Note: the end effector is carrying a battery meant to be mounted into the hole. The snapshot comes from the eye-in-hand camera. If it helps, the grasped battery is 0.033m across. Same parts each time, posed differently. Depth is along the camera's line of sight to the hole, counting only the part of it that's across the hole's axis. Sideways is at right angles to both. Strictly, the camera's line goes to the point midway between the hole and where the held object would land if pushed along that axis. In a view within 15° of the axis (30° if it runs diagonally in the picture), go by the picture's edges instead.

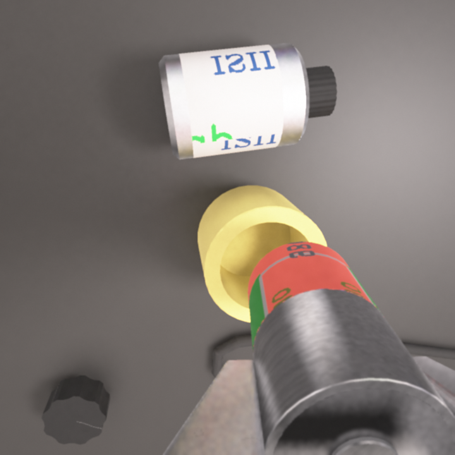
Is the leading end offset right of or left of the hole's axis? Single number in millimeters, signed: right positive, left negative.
6
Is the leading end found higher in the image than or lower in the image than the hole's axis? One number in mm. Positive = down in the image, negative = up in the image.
0
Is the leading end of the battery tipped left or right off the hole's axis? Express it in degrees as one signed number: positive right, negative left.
9
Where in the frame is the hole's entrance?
(268, 268)
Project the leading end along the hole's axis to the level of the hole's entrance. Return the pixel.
(283, 266)

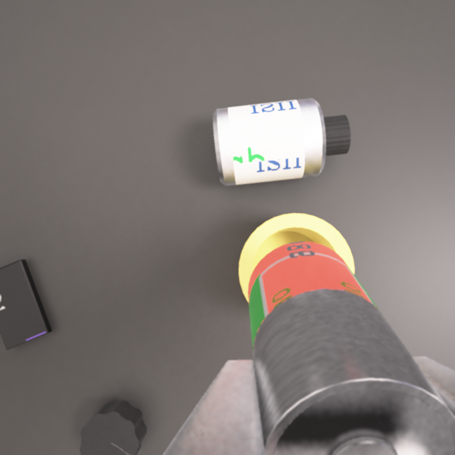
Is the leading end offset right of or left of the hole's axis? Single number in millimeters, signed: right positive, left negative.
-3
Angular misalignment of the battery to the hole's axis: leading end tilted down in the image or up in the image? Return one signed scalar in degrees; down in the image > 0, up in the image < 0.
-22
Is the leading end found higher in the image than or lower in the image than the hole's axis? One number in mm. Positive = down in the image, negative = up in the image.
5
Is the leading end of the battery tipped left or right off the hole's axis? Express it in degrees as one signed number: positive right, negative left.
-2
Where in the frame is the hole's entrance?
(296, 270)
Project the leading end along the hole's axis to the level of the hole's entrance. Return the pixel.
(289, 282)

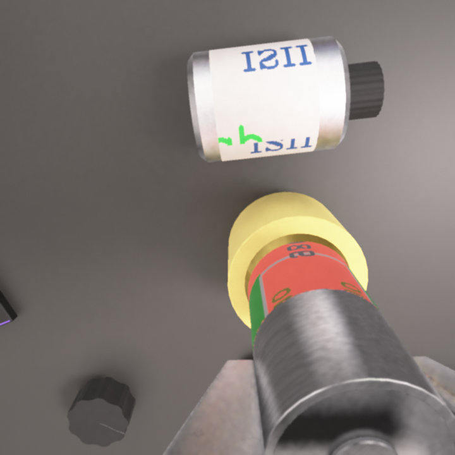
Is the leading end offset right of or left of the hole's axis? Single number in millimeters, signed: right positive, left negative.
0
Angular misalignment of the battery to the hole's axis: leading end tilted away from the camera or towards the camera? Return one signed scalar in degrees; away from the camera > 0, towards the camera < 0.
0
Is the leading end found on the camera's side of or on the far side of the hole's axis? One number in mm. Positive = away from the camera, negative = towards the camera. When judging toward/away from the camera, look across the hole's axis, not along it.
0
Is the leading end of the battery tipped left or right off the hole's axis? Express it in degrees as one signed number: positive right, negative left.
0
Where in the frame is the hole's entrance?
(297, 283)
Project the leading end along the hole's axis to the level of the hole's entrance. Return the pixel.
(297, 283)

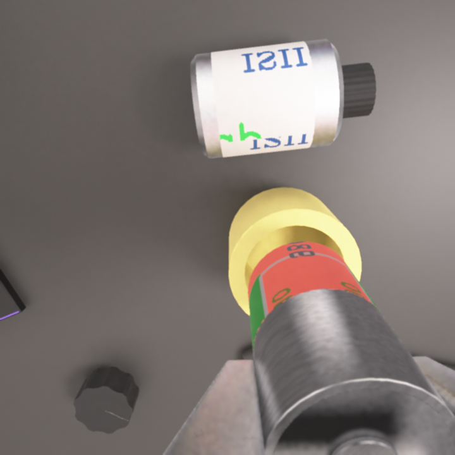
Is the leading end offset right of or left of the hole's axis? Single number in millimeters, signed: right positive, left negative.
0
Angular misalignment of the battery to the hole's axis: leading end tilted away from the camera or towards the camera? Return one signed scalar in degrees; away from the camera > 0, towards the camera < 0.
0
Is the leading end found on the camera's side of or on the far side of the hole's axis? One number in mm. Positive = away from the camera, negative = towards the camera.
0
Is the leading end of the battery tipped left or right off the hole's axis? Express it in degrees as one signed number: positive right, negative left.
0
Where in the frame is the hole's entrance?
(294, 273)
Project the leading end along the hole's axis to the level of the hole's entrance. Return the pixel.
(294, 274)

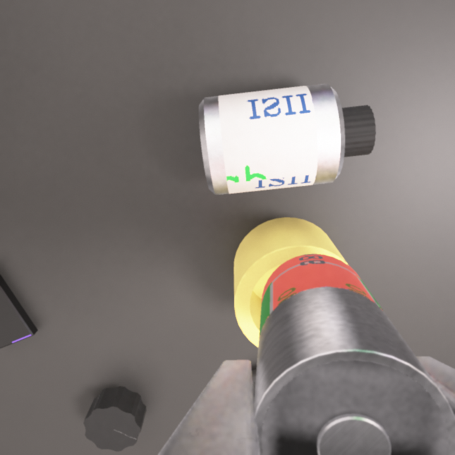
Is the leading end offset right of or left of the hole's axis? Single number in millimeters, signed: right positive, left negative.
5
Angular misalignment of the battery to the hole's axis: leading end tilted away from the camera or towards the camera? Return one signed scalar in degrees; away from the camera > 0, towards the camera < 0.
9
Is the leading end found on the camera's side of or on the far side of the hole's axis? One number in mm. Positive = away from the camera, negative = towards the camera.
-7
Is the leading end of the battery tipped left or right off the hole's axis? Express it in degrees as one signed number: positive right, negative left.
3
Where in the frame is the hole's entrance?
(297, 305)
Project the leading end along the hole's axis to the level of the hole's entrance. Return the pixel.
(305, 283)

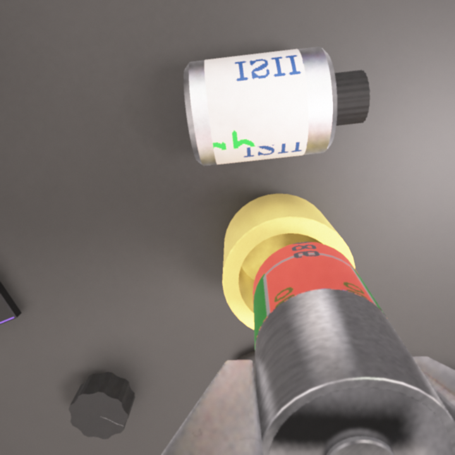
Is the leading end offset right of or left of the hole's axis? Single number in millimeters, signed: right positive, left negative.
4
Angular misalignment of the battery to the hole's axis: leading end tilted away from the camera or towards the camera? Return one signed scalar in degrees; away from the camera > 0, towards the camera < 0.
1
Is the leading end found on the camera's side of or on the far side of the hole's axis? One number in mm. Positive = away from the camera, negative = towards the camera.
-1
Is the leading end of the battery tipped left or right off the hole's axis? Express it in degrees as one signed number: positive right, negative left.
2
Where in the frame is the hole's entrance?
(288, 280)
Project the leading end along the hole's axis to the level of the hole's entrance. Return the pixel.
(299, 275)

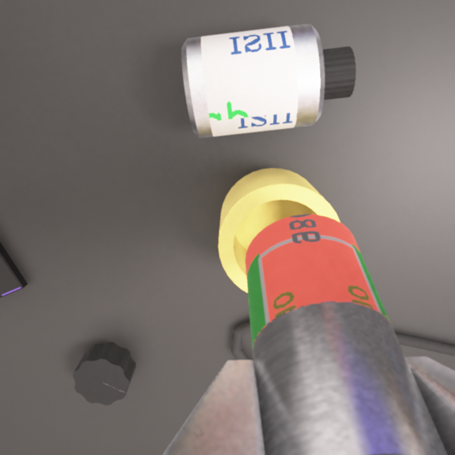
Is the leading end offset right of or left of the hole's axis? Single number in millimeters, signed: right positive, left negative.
5
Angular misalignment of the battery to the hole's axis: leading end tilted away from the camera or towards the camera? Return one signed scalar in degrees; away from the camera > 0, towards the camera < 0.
-20
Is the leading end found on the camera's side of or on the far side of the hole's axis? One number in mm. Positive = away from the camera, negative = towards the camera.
-4
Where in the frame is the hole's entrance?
(280, 245)
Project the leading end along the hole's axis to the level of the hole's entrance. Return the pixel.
(288, 230)

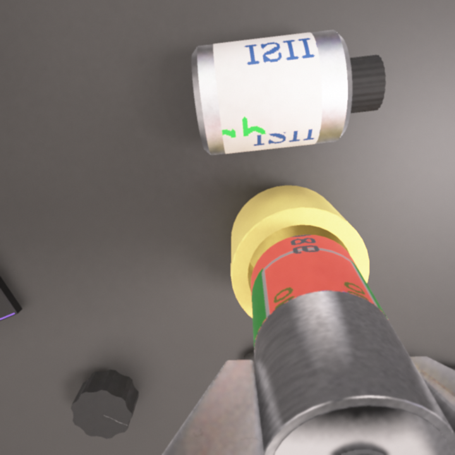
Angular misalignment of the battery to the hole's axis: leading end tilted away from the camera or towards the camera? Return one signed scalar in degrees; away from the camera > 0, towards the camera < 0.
-4
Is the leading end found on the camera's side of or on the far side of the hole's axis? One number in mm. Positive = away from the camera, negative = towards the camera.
-1
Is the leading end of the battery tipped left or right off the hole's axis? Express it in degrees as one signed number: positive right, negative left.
3
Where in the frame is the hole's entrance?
(300, 274)
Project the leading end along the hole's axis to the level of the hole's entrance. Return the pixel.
(299, 272)
